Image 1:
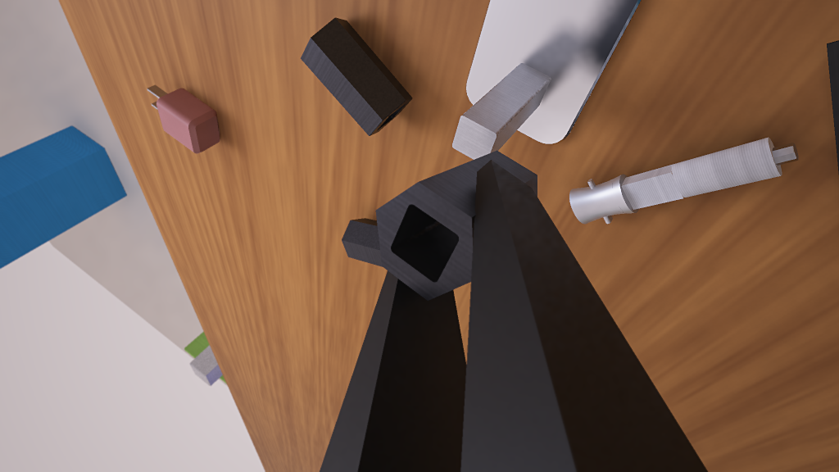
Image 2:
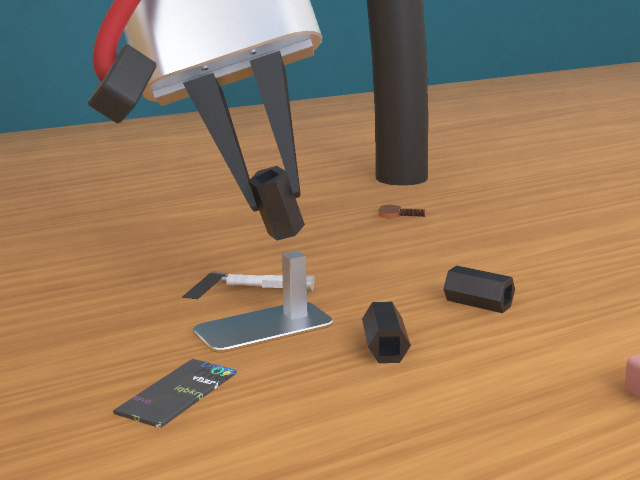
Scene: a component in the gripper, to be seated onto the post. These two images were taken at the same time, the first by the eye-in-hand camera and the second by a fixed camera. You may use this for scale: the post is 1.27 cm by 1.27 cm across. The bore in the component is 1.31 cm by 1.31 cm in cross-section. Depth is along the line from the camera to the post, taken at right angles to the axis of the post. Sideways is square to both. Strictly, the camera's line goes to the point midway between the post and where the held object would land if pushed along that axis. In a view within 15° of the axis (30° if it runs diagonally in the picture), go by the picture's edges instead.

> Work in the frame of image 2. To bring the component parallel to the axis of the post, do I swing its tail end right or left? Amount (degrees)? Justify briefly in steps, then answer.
Leading end at (286, 229)
30 mm back along its center line: (273, 193)
If it were straight, that would be at (285, 187)
The difference has a component of 12.2 px left
At about 1.48 px/mm, that's 12.2 / 1.48 = 8.2 mm
Its tail end leans asin(8.2 / 30) = 16° that way, so its leading end points right
Final answer: 16 degrees right
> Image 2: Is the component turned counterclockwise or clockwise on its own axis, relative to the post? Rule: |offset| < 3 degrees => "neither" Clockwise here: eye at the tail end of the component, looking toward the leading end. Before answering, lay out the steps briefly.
Across its leading end, its midline runs from (272, 237) to (300, 221)
Matched to the post, that would run from (272, 237) to (300, 221)
So it's rolled about 0°
Final answer: neither
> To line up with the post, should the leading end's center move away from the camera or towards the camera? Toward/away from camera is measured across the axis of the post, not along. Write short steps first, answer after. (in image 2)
Image 2: leading end at (286, 229), post at (293, 254)
Image 1: leading end at (498, 196), post at (473, 141)
Let g be the gap along the axis, d the offset away from image 2's camera, and s the offset to the right in image 2
s ≈ -4.4 mm
In image 2 it looks 17.3 mm out along the axis: 0.94 g + 0.33 d = 17.3
In image 1 it looks 16.5 mm across the axis (down is positive): 1.0 d - 0.08 s = 16.5
Solving: g = 12.7 mm, d = 16.1 mm
Final answer: towards
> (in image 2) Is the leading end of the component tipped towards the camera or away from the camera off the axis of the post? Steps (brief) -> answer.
If it were straight, the component would be seen about 72° from end-on
It's seen about 60° from end-on
Its tail end leans 72 - 60 = 12° towards the camera, so its leading end points away from the camera
Final answer: away
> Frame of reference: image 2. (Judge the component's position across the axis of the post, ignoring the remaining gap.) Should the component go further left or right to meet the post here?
right
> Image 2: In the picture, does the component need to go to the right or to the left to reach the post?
It needs to go to the right.
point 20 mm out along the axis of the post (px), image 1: (440, 173)
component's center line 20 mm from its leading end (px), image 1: (469, 214)
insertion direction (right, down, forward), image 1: [0.53, -0.60, 0.60]
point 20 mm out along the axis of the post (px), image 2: (293, 226)
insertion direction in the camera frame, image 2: [0.02, 0.95, 0.32]
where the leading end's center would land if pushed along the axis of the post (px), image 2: (287, 247)
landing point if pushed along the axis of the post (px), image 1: (516, 174)
